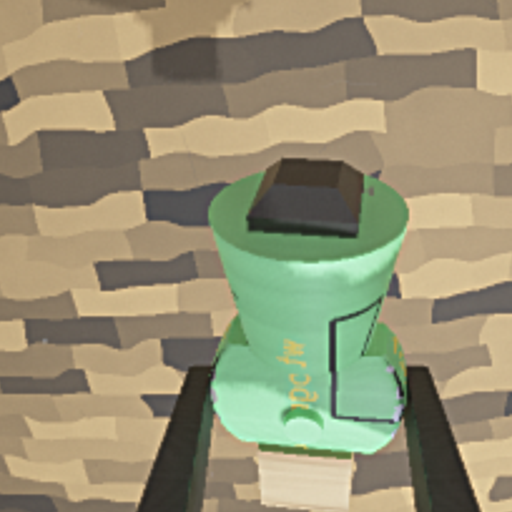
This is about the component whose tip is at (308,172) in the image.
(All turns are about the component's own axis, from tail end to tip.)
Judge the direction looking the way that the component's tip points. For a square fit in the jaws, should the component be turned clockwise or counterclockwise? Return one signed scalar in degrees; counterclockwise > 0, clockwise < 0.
-7
